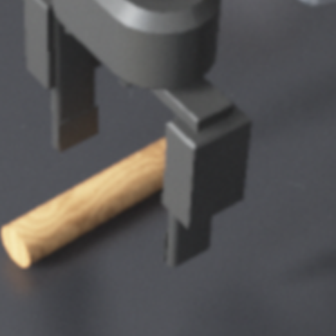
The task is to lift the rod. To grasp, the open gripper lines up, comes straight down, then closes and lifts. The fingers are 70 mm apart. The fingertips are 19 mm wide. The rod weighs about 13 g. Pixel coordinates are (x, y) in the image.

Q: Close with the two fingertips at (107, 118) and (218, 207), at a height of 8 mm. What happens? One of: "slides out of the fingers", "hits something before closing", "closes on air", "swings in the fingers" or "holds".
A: holds
